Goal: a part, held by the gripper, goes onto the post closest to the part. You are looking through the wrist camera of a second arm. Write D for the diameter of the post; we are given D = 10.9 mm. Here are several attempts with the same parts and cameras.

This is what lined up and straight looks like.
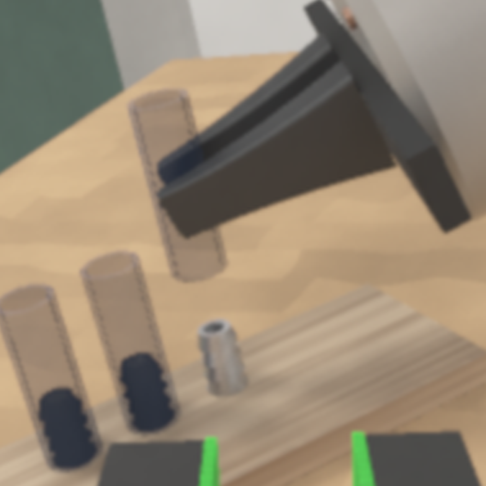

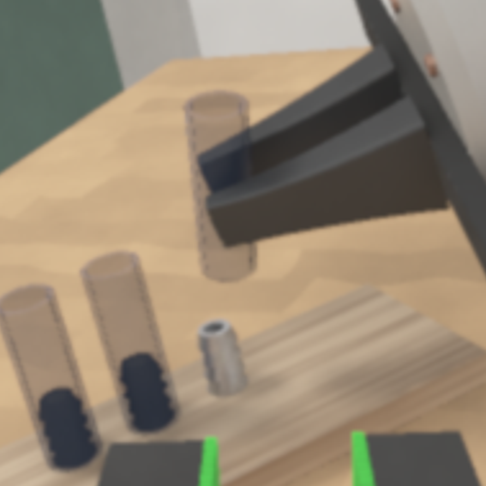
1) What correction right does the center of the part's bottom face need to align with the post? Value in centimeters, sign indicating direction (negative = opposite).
-0.71

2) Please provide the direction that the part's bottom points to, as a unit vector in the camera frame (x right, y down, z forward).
[0.05, 0.81, 0.59]

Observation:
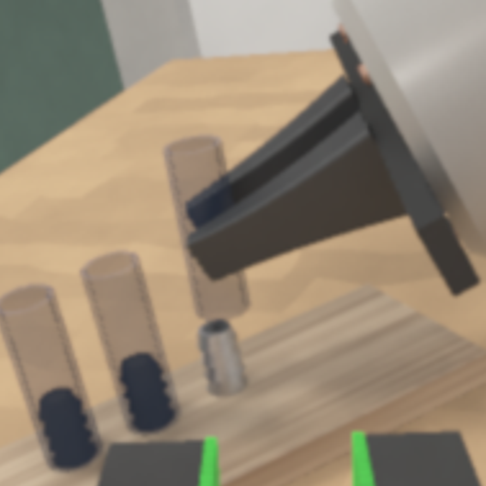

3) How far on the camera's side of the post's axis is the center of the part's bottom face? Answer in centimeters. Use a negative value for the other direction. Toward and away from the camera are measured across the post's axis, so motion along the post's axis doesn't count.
-0.41

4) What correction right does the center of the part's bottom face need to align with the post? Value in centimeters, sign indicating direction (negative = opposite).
-0.34

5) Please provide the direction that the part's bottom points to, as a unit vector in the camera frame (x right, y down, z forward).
[0.15, 0.90, 0.40]

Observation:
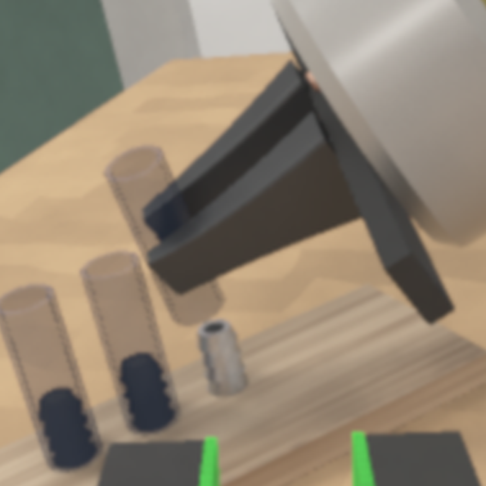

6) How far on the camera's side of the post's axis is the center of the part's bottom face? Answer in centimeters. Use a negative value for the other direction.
-0.05

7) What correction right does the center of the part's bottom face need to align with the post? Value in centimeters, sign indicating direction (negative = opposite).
0.26

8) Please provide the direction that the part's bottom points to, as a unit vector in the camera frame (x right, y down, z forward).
[0.30, 0.76, 0.58]

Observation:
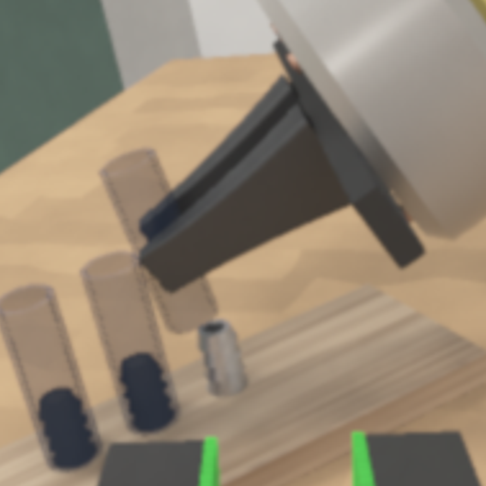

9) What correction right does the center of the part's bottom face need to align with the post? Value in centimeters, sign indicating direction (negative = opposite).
0.45

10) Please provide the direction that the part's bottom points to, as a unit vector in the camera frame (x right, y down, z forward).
[0.32, 0.85, 0.42]

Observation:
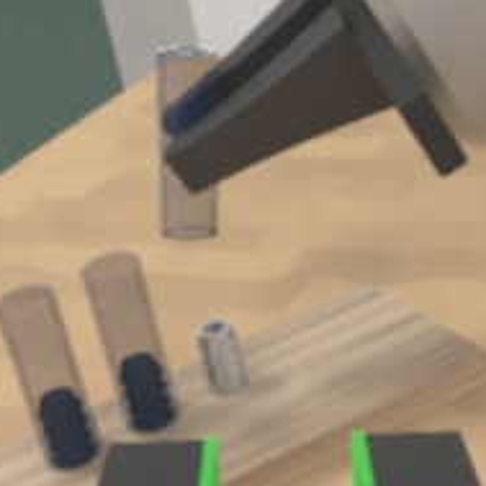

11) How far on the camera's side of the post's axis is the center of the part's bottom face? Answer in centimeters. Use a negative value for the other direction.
-0.28

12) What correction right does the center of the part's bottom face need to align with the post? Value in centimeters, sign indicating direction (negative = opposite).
0.02

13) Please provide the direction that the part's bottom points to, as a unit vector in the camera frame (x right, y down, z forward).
[0.00, 0.96, 0.27]

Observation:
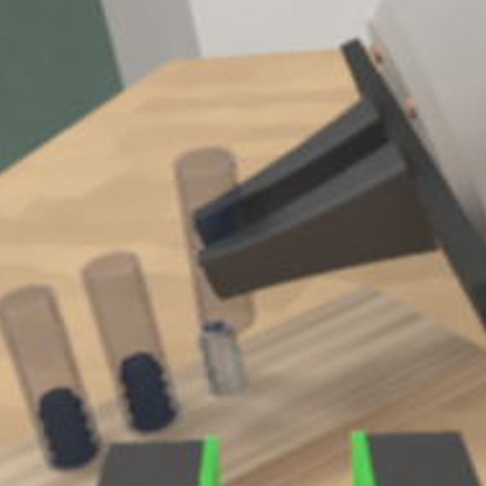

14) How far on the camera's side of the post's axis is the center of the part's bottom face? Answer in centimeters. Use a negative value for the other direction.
0.46

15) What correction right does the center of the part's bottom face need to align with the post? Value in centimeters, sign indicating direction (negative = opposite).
-0.37

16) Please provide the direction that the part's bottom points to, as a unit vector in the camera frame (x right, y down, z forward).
[0.10, 0.85, 0.52]

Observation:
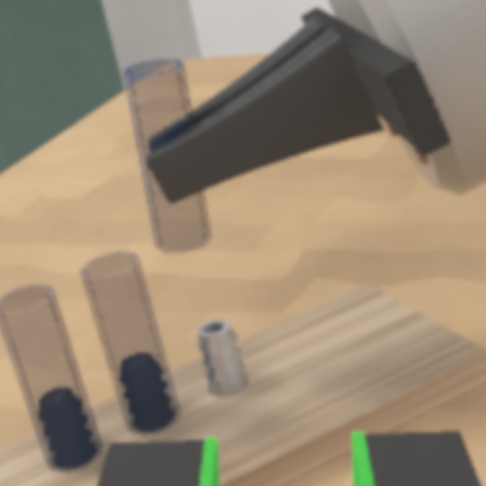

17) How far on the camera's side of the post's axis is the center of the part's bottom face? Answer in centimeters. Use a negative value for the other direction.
-0.47

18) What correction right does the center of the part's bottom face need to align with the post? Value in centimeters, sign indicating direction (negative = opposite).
0.22

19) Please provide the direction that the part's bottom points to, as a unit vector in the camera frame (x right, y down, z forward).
[0.12, 0.89, 0.43]
